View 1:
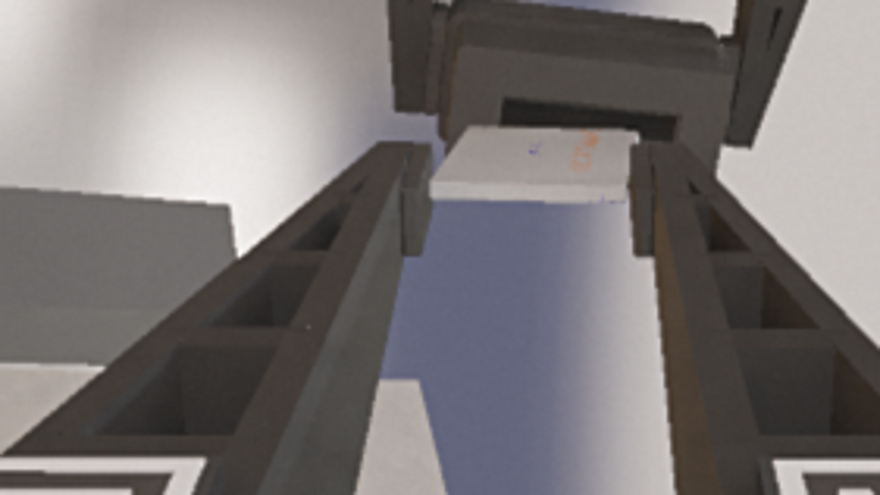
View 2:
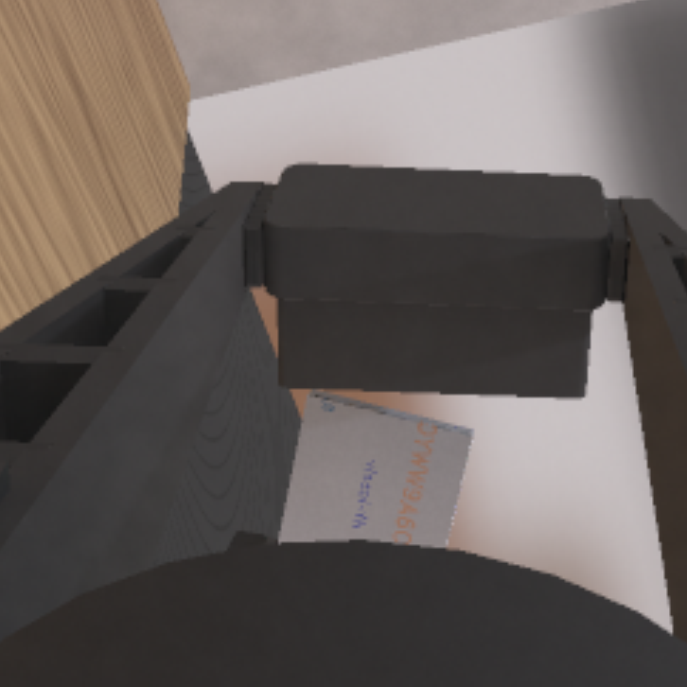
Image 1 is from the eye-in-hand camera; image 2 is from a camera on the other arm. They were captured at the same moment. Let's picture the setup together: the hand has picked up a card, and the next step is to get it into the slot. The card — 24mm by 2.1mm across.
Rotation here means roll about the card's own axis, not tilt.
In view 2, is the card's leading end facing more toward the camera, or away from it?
Toward

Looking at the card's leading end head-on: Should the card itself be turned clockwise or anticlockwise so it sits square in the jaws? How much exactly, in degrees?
0°
